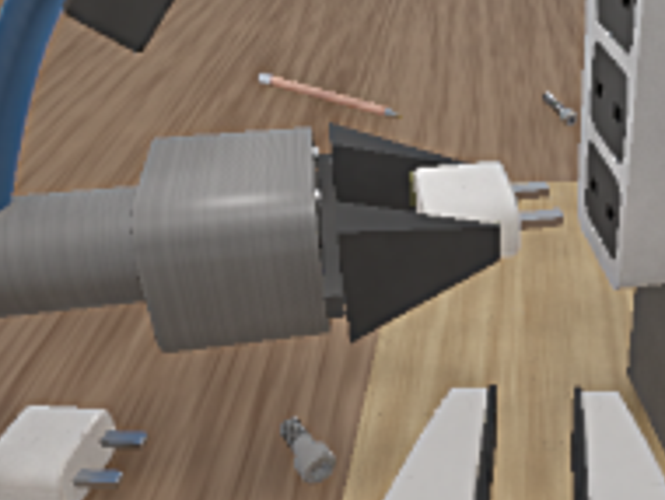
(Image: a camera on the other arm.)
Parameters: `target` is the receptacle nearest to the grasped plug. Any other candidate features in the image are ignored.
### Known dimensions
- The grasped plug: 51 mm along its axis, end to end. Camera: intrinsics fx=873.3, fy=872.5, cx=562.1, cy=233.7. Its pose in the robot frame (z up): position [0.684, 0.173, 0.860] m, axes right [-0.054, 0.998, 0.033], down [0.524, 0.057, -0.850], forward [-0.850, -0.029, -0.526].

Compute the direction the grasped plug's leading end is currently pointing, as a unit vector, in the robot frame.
[-0.30, 0.95, 0.00]
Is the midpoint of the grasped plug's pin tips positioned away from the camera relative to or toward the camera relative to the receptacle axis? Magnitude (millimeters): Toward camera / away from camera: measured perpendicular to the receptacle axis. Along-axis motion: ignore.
Unclear from this view: somewhere between 14.0 mm toward and 6.0 mm away. A closer look or another angle would help.
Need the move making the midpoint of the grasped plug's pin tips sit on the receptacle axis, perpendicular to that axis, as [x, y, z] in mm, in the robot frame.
[0.0, 0.0, -0.5]
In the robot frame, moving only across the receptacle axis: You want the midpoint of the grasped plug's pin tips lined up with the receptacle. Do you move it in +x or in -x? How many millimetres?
Unclear from this view: probably between 4.0 mm -x and 7.0 mm +x. A closer look or another angle would help.
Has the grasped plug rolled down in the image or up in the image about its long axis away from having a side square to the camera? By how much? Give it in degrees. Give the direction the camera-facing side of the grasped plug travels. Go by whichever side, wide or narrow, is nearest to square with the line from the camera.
31° down
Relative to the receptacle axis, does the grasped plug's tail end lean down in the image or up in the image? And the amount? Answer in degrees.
0°
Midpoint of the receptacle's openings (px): (601, 199)
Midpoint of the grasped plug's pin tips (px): (555, 202)
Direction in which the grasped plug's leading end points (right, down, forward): [0.97, -0.11, 0.23]
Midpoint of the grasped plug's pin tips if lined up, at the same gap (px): (555, 203)
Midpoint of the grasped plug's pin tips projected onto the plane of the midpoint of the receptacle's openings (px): (601, 198)
